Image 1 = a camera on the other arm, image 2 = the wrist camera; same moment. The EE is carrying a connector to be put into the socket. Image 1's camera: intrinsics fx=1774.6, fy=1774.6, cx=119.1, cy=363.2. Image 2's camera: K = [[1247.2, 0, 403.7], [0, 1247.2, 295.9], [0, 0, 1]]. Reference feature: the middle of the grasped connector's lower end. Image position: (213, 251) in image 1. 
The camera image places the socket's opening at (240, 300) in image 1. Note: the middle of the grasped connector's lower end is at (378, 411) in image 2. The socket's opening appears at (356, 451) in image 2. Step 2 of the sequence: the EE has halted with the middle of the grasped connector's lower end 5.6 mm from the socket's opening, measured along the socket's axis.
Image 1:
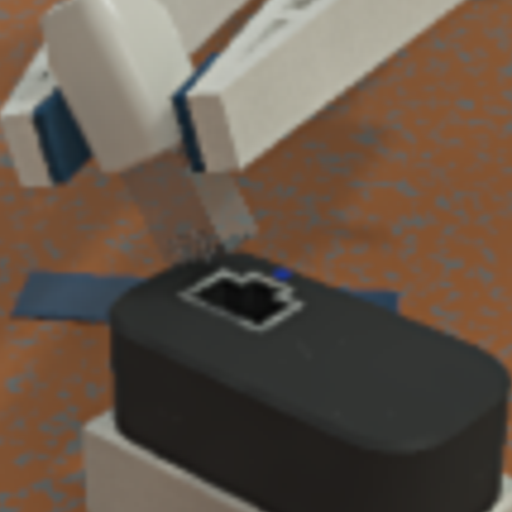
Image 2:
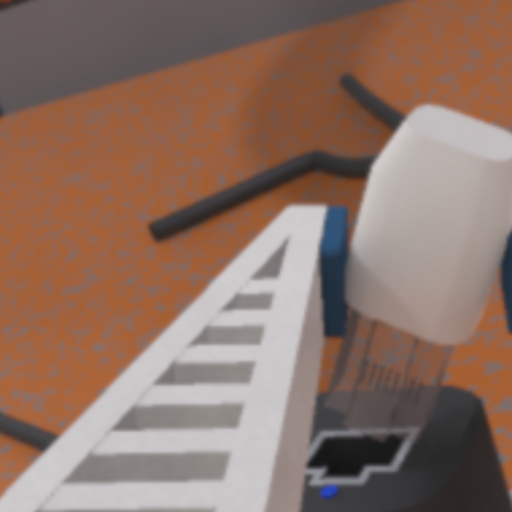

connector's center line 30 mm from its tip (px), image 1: (108, 41)
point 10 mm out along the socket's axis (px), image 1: (240, 232)
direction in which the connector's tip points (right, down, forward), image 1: [0.45, 0.87, 0.20]
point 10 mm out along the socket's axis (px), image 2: (332, 381)
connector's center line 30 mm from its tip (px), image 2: (446, 189)
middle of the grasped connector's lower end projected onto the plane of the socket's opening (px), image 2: (391, 449)
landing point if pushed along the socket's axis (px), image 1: (214, 288)
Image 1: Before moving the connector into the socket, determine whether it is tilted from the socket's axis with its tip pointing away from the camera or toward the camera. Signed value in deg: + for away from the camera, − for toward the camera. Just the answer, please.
-18
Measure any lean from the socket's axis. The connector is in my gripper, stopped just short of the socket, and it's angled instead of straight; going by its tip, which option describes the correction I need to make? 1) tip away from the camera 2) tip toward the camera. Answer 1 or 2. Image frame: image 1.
1
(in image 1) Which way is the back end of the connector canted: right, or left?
It's canted left.
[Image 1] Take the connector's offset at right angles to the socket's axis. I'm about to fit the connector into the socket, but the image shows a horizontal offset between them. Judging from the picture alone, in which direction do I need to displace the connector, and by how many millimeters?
Right, 3.5 mm.
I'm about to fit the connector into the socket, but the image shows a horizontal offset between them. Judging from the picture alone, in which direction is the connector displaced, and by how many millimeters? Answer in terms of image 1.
Left, 3.5 mm.
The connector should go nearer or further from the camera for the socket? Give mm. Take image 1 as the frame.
Nearer, 3.1 mm.
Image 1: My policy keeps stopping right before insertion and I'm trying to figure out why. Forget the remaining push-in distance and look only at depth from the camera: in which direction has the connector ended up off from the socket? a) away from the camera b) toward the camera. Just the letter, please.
a
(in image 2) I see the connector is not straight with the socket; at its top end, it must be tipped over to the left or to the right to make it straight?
It must be tipped to the left.
